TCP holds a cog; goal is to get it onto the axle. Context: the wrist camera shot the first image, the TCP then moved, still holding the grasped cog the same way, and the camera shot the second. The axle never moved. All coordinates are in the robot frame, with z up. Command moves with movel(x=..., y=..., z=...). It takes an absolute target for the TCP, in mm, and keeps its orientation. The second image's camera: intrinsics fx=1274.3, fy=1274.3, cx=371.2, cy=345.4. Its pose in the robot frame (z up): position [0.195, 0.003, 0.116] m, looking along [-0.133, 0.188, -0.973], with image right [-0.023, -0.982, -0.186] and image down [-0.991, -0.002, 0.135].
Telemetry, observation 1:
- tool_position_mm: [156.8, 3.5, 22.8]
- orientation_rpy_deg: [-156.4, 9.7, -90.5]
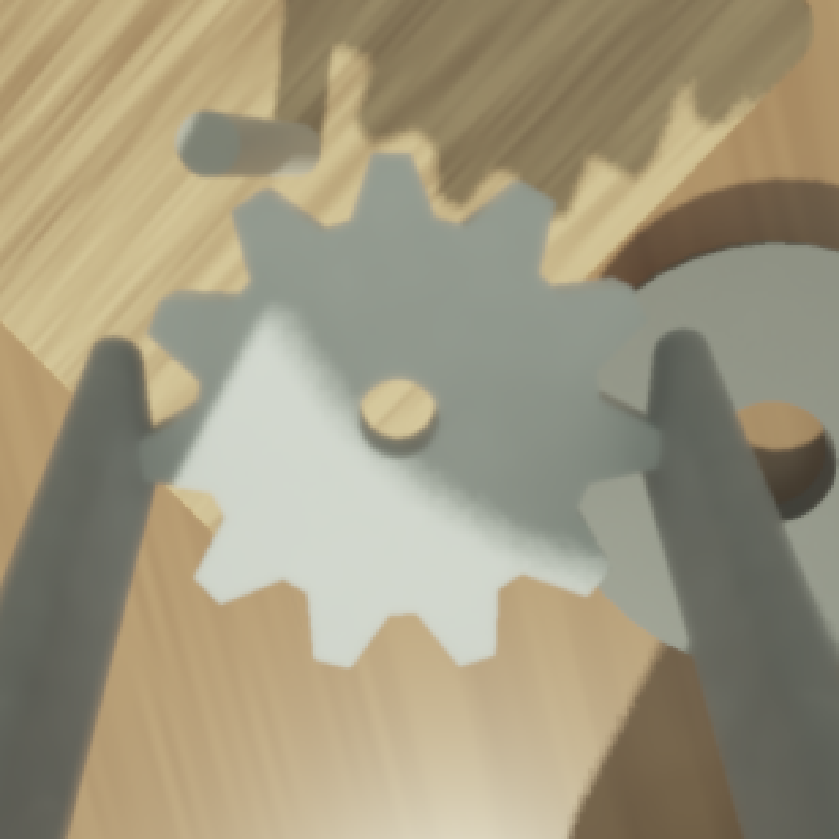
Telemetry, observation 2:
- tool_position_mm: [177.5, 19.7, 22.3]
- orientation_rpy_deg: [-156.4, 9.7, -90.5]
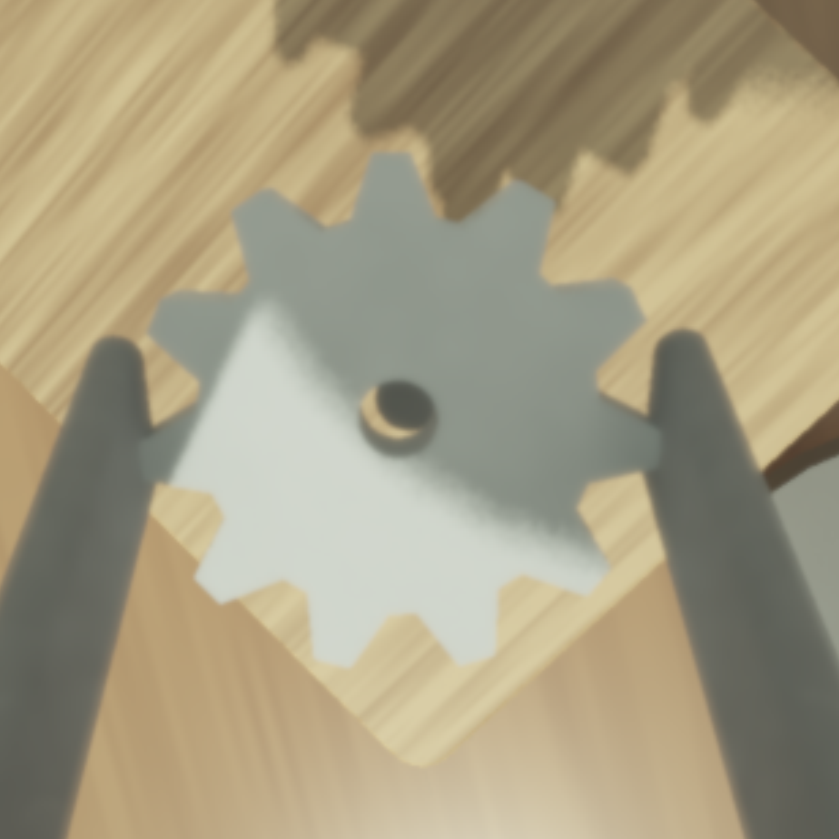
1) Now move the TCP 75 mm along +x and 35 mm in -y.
movel(x=252.5, y=-15.3, z=22.3)

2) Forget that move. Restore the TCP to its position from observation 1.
movel(x=156.8, y=3.5, z=22.8)

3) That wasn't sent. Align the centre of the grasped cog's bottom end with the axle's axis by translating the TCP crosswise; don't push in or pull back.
movel(x=176.9, y=19.6, z=22.3)
